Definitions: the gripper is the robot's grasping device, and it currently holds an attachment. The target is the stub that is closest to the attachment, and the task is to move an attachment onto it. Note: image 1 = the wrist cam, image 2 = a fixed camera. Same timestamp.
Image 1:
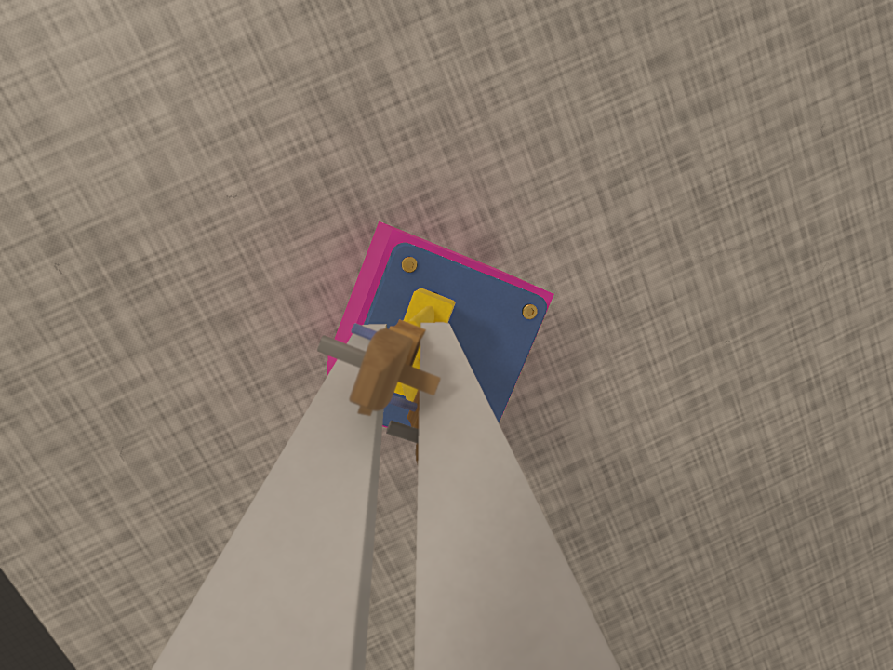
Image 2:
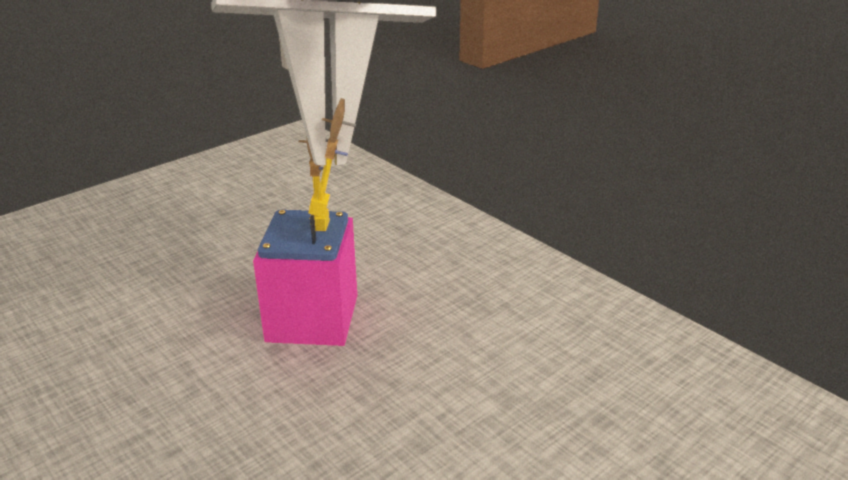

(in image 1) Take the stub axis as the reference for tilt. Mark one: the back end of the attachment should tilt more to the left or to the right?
right

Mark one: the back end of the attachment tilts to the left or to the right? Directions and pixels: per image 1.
left

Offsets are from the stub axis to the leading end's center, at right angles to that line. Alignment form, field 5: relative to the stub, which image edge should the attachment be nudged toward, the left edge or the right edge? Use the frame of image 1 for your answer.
Right edge

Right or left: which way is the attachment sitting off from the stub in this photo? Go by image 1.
left

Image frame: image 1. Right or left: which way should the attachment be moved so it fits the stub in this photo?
right

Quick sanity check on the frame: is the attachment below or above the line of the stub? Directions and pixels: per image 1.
Below

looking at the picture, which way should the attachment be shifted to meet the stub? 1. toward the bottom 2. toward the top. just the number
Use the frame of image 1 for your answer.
2

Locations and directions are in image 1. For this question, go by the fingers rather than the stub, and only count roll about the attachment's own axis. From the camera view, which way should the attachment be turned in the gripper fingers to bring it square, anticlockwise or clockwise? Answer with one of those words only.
anticlockwise

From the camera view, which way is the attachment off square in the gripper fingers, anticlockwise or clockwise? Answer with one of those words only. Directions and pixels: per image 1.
clockwise

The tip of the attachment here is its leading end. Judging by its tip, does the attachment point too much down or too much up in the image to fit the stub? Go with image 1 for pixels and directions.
down
